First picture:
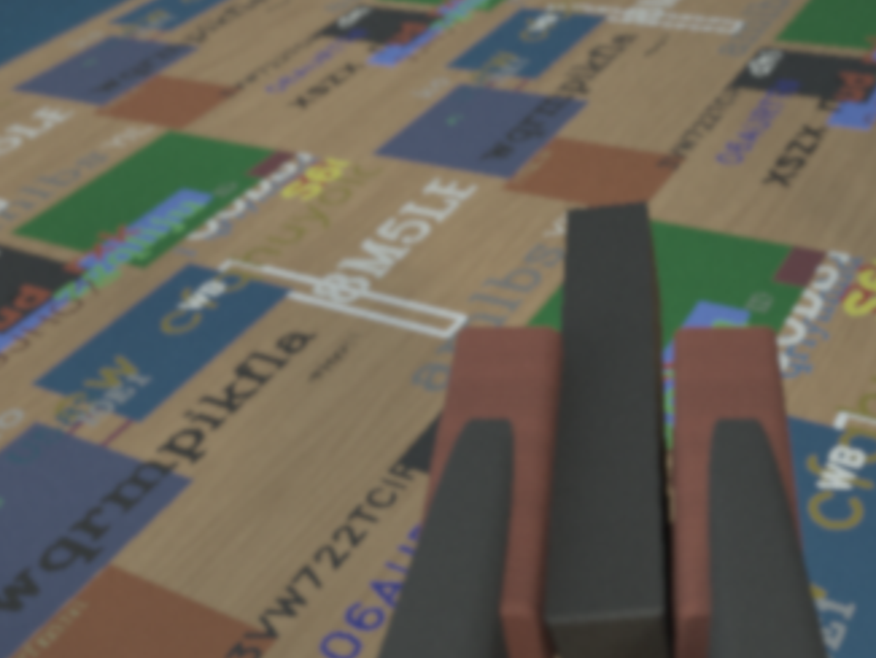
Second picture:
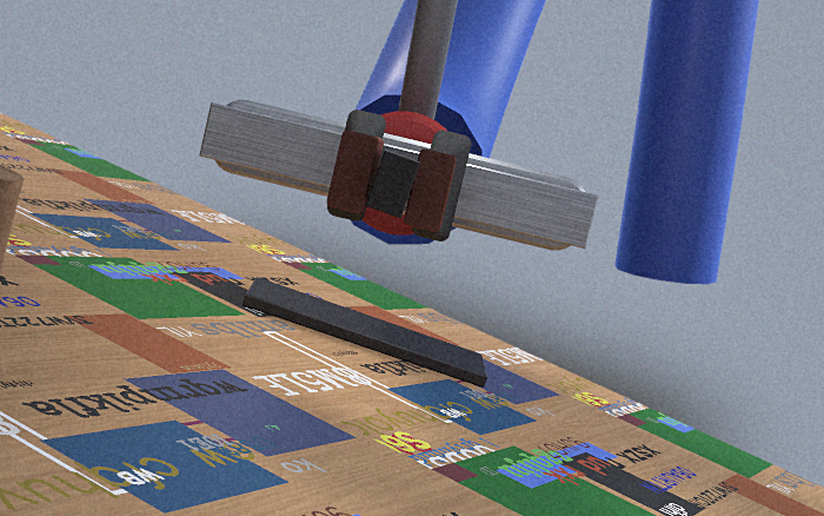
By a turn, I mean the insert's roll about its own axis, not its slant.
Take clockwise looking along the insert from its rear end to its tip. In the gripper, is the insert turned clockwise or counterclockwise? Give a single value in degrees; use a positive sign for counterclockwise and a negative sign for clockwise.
6.0

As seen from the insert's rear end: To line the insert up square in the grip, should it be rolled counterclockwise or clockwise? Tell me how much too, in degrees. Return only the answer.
Clockwise, 6.0°
